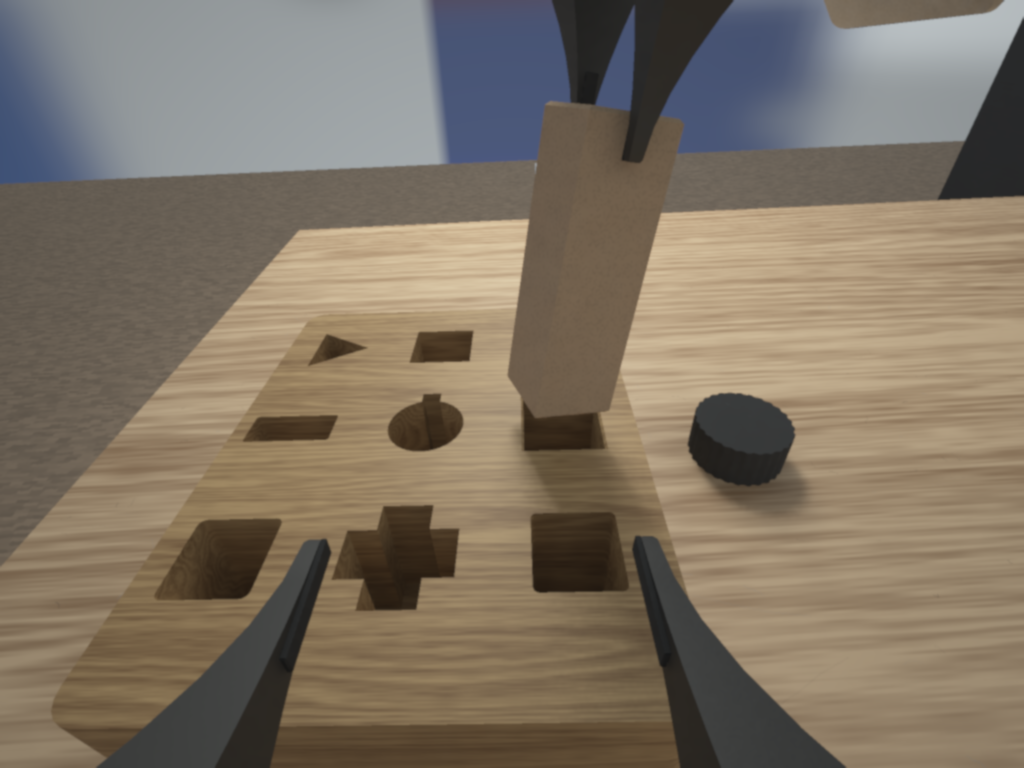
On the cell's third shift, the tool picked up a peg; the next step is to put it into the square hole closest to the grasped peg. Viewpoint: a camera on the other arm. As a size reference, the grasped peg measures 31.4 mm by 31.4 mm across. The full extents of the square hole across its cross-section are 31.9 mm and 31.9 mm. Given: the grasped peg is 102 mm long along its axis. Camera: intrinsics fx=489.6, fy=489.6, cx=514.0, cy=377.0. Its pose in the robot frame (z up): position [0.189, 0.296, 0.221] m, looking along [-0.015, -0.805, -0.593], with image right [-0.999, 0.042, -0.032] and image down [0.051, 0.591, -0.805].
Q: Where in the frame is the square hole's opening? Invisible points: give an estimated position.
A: [561, 421]
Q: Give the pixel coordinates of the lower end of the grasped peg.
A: [555, 395]
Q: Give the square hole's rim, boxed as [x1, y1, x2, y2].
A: [522, 396, 605, 449]
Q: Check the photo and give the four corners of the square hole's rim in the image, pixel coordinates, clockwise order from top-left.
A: [522, 398], [594, 396], [605, 447], [524, 449]
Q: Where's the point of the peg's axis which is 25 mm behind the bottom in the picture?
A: [566, 338]
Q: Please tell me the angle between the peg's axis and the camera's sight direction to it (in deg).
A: 60.3 deg
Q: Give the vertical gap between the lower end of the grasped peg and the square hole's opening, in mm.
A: 14 mm
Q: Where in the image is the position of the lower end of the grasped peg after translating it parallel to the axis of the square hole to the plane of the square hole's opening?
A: [555, 420]
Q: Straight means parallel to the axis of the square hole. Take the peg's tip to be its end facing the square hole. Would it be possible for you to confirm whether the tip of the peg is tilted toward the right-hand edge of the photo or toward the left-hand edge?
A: It is tilted toward the left-hand edge.
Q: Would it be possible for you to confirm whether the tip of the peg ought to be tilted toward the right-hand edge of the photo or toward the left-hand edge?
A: It ought to be tilted toward the right-hand edge.
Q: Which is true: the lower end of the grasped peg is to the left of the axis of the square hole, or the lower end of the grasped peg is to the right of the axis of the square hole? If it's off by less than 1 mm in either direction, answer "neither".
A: left
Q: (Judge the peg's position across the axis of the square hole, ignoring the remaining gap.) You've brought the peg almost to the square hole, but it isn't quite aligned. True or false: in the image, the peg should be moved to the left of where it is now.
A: False
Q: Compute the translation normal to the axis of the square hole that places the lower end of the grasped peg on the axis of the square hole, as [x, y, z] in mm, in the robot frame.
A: [-2.5, 0.8, 0.0]
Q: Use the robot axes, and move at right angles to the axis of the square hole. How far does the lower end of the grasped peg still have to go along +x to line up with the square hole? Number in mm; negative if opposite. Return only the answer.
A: -3
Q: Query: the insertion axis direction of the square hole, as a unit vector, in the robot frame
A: [0.00, 0.00, -1.00]
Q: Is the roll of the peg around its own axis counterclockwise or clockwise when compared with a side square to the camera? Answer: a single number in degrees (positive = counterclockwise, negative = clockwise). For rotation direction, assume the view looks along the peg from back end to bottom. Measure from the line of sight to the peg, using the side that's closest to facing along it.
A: +29.6
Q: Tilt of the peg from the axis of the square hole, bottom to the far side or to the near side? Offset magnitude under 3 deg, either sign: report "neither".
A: near side
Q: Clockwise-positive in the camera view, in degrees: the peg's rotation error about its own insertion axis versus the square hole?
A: -19.3°
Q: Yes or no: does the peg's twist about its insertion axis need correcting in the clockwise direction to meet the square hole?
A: Yes
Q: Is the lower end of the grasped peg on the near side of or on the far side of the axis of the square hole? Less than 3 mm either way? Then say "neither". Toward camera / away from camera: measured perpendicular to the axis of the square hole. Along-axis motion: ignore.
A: neither
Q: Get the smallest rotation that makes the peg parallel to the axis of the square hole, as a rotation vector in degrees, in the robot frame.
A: [-7, 10, 0]
